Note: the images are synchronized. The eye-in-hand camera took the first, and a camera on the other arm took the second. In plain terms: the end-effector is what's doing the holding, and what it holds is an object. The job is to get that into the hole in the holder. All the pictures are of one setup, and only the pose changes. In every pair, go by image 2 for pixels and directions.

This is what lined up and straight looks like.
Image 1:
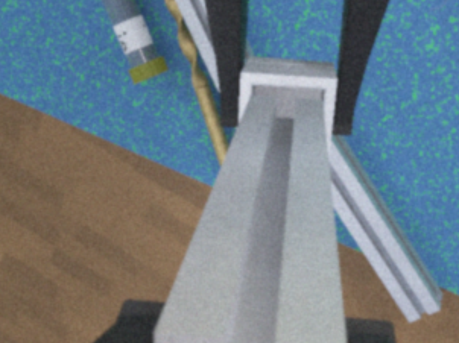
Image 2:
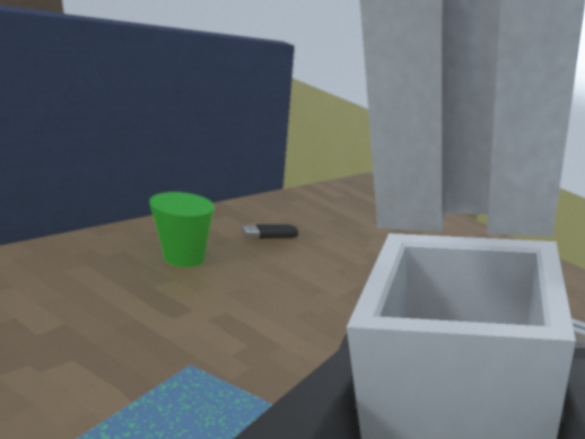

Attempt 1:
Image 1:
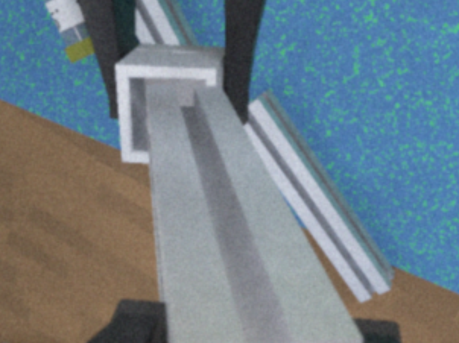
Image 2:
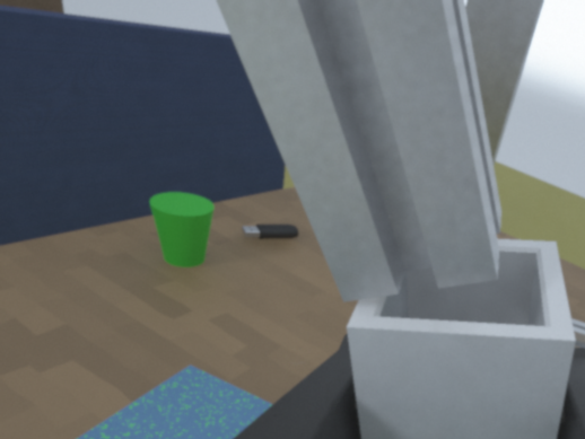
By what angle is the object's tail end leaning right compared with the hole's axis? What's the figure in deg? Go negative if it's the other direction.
-14

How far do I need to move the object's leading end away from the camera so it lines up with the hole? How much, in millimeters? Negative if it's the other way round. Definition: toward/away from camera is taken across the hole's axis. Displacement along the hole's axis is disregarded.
0
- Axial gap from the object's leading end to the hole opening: 4 mm

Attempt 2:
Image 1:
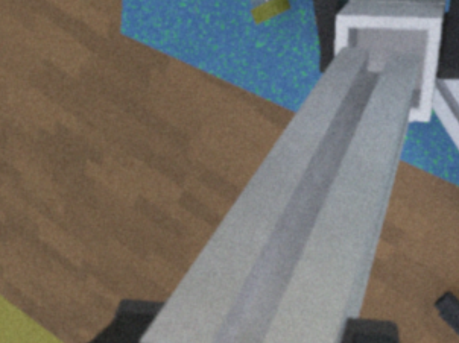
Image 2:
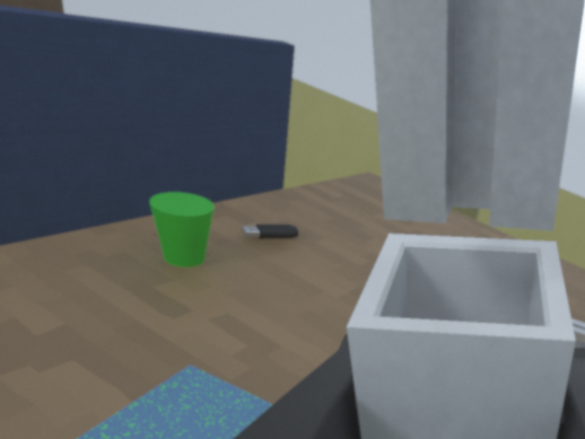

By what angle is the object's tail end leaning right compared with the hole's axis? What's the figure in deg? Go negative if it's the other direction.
0

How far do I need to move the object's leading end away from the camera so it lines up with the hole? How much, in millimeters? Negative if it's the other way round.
-2
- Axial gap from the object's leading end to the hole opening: 11 mm

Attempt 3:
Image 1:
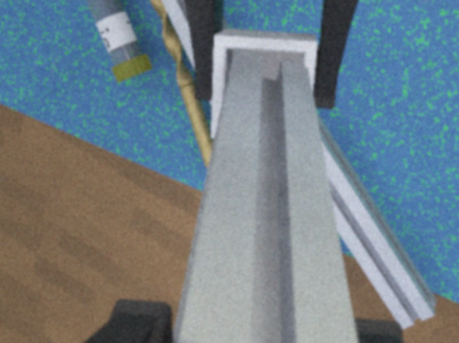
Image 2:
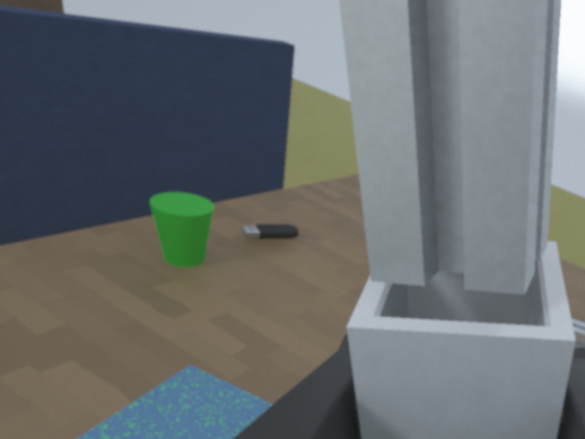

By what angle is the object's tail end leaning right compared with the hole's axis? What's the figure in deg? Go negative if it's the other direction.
-3

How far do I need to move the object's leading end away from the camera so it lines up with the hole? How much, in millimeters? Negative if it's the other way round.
0
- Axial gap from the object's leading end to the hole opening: 3 mm

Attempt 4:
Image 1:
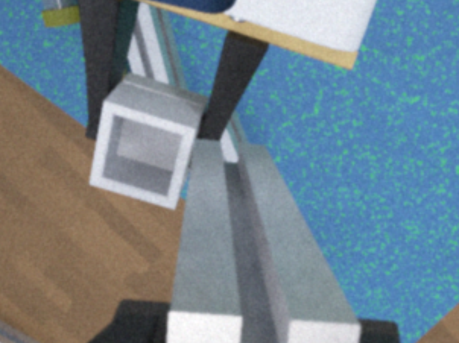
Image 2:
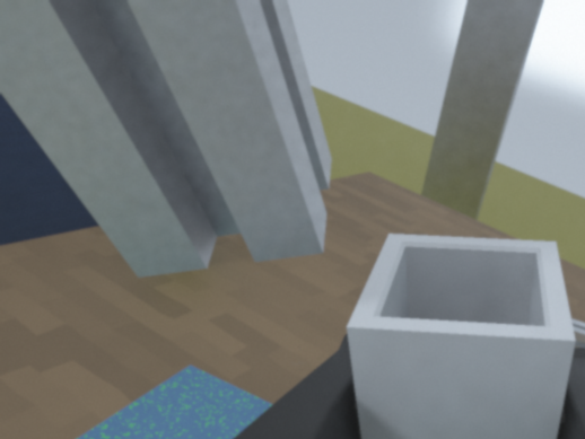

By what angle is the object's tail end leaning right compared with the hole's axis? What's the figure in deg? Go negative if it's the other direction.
-7

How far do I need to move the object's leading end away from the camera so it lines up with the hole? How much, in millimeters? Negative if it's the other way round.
0
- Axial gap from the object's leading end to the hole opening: 12 mm

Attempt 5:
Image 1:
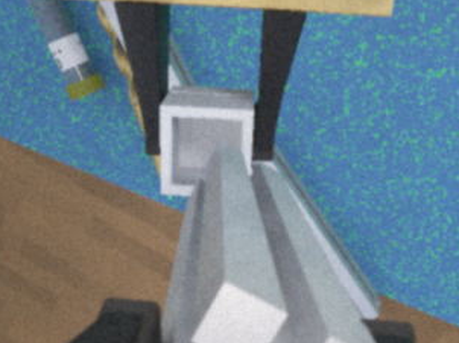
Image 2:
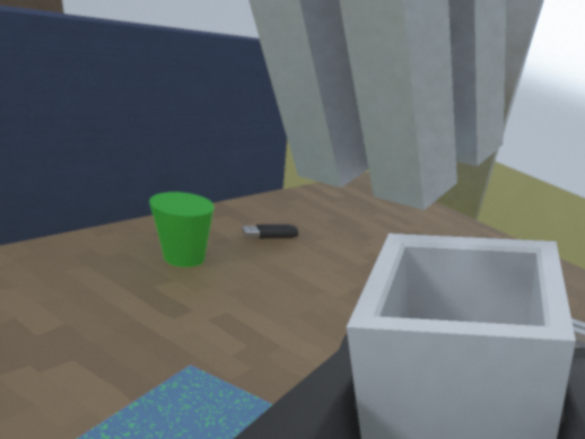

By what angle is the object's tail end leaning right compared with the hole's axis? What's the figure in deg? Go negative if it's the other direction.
-4

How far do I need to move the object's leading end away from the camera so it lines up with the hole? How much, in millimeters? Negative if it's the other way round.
-6
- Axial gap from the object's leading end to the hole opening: 15 mm
